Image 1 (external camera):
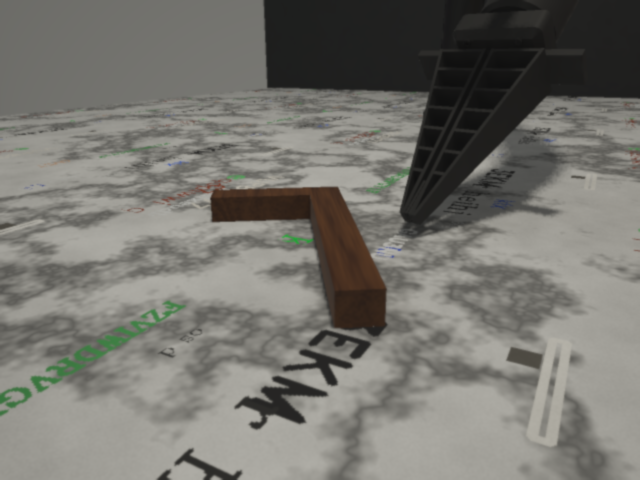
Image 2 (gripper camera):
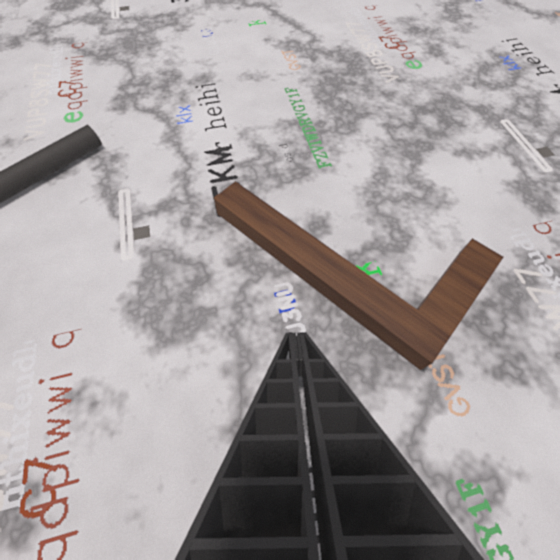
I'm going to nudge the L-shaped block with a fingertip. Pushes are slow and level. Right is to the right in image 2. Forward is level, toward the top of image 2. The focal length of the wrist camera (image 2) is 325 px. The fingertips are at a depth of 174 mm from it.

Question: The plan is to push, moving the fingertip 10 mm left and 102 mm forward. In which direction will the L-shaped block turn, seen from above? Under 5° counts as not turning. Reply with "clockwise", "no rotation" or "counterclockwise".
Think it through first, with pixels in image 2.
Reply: The push goes from (295, 340) to (277, 195).
In image 2, it goes mostly up.
The center of mass is at (356, 272).
The push's line passes left of the center of mass.
Pushing up, left of the center of mass, turns it clockwise.
Answer: clockwise
